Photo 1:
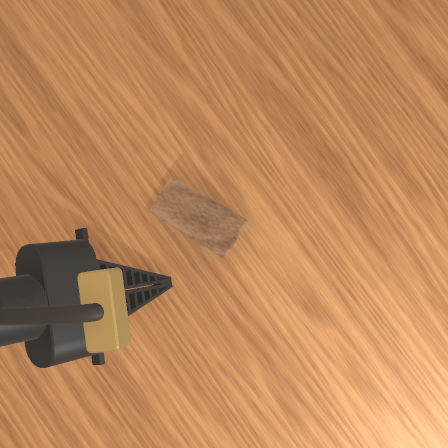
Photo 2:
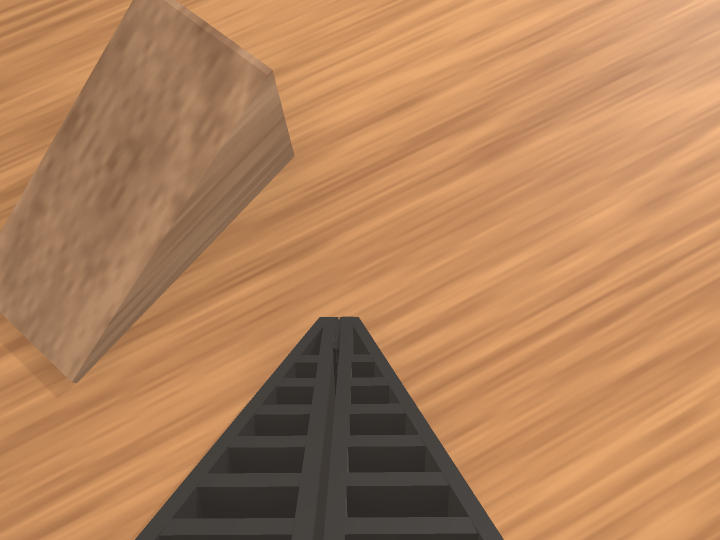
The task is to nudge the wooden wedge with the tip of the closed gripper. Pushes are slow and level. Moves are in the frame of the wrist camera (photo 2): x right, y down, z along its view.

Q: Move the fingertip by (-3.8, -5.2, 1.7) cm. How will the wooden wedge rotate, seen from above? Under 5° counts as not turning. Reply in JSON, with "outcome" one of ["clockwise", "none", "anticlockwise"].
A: {"outcome": "anticlockwise"}
